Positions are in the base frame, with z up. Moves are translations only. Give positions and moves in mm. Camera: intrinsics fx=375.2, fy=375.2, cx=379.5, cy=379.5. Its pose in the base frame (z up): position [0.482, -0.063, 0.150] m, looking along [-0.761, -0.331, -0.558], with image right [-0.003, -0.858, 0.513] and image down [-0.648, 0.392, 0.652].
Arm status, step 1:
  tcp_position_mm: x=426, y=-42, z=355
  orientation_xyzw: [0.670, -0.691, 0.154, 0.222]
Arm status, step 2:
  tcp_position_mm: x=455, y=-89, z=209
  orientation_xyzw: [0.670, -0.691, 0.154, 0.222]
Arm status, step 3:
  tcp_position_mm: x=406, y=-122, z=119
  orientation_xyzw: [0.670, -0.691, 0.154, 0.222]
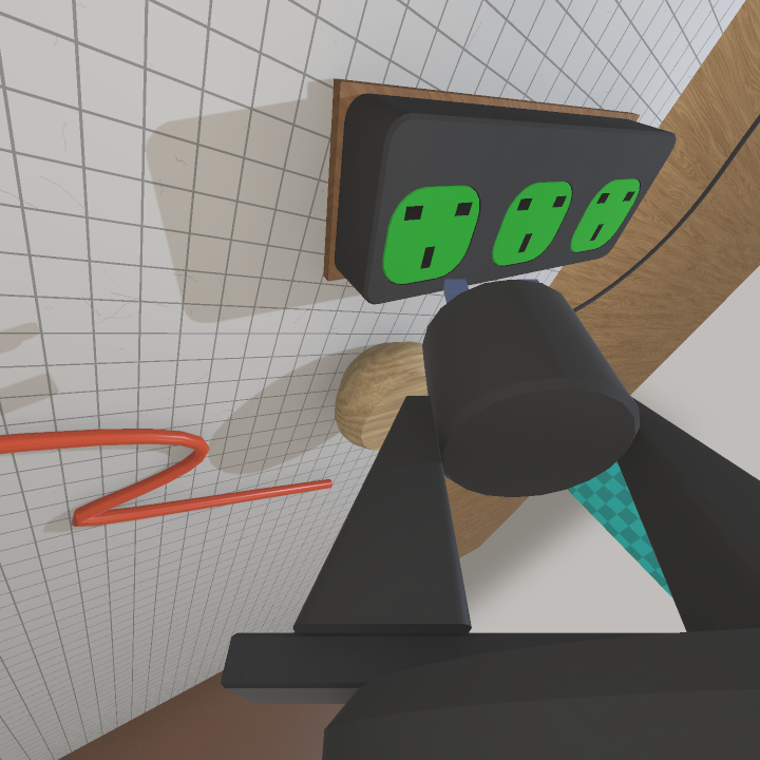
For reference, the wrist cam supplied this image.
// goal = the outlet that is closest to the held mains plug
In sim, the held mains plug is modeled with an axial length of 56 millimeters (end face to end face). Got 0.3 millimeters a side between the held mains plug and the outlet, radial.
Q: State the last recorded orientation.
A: [0.670, -0.691, 0.154, 0.222]

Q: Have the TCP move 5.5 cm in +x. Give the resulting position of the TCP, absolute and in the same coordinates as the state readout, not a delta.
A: x=461, y=-122, z=119

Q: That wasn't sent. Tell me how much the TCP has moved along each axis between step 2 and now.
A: x=-49, y=-33, z=-90

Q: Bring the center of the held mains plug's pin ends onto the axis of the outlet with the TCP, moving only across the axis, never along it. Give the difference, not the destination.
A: x=10, y=-1, z=0
